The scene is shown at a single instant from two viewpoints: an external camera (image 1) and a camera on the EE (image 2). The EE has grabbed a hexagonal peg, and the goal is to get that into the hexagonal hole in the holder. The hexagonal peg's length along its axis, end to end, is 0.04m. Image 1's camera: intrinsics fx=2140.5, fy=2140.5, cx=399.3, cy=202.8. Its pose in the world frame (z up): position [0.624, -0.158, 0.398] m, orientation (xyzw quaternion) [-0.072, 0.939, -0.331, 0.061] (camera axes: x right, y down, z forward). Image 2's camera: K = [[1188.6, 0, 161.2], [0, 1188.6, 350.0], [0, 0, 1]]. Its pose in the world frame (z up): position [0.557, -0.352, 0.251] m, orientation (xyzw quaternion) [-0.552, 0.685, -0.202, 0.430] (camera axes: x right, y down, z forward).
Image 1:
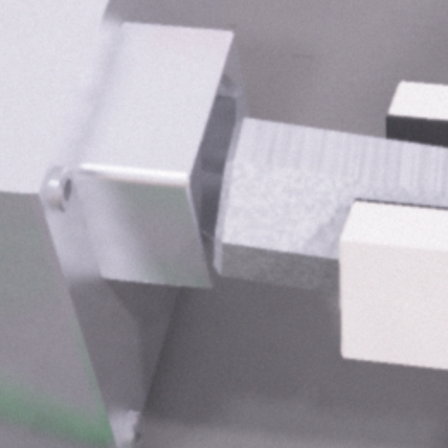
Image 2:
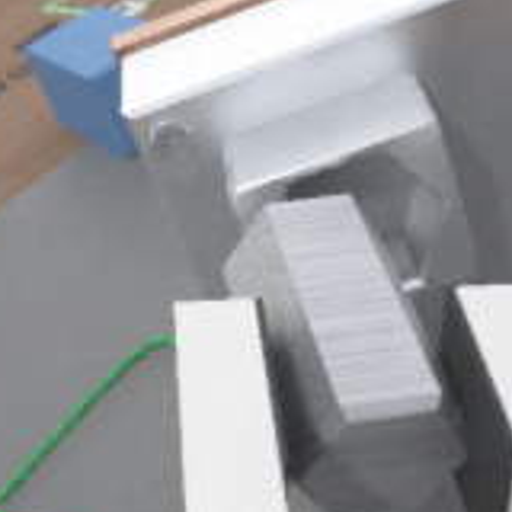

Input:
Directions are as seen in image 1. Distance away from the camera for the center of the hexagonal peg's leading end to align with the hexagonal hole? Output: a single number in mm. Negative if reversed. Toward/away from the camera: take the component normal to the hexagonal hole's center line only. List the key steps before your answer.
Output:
Image 1: tip at (224, 195), hexagonal hole at (223, 160)
Image 2: tip at (301, 251), hexagonal hole at (356, 235)
Let g be the gap along the axis, d the offset away from image 1's camera, and s the offset downward in image 1
s ≈ 5.0 mm
In image 1 it looks 0.5 mm out along the axis: 0.97 g + 0.24 d = 0.5
In image 2 it looks -7.8 mm across the axis (right is positive): 0.64 d - 0.76 s = -7.8
Solving: g = 2.1 mm, d = -6.2 mm
So: 6.2
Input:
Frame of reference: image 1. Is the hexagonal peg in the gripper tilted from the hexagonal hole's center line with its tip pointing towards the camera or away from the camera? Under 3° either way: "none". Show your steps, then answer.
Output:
If it were straight, the hexagonal peg would be seen about 76° from end-on
It's seen about 87° from end-on
Its back end leans 87 - 76 = 11° away from the camera, so its tip points towards the camera
So: towards
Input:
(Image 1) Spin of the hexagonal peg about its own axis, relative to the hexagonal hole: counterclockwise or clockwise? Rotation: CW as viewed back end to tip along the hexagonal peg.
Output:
clockwise
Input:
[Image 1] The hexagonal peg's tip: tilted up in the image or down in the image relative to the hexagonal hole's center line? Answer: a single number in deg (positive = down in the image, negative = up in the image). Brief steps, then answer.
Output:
Tip at (224, 195)
10 mm back along its center line: (293, 206)
If it were straight, that would be at (292, 202)
The difference has a component of 3.8 px down in the image
At about 7.01 px/mm, that's 3.8 / 7.01 = 0.5 mm
Its back end leans asin(0.5 / 10) = 3° that way, so its tip points up in the image
So: -3
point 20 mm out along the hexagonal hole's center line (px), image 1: (357, 173)
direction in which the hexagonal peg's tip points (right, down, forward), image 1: [-0.99, -0.15, -0.03]
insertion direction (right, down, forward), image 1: [-0.98, -0.09, 0.16]
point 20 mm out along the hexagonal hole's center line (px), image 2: (381, 315)
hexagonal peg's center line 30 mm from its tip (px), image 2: (362, 407)
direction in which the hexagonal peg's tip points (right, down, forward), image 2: [-0.16, -0.69, 0.71]
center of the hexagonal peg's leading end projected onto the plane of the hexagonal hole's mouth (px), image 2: (300, 243)
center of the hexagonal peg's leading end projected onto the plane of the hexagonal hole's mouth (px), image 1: (209, 194)
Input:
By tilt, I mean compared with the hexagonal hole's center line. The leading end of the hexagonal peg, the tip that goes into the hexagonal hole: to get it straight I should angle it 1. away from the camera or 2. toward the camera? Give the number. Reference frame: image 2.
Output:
1
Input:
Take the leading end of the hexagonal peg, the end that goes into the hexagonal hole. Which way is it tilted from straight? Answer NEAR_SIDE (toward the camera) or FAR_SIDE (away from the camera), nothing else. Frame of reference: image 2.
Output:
NEAR_SIDE
